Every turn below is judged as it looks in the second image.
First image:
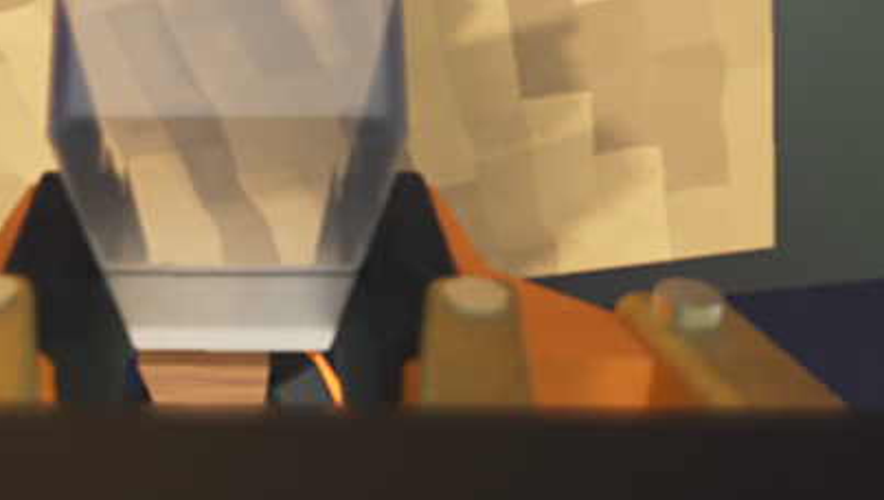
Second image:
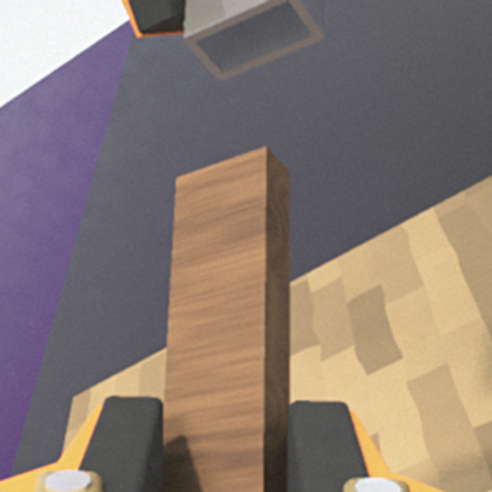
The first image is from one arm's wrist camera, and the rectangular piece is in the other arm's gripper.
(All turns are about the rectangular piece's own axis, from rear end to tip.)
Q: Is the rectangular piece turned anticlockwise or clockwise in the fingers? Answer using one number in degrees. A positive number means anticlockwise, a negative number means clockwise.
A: +32
